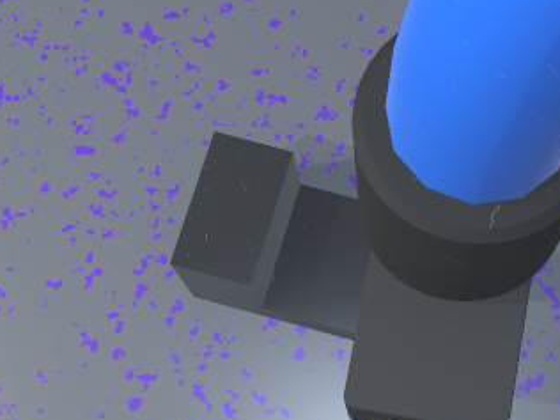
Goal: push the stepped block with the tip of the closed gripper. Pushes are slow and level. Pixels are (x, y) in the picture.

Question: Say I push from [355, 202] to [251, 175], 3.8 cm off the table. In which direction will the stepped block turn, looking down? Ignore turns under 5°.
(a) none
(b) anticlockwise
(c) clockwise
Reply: b
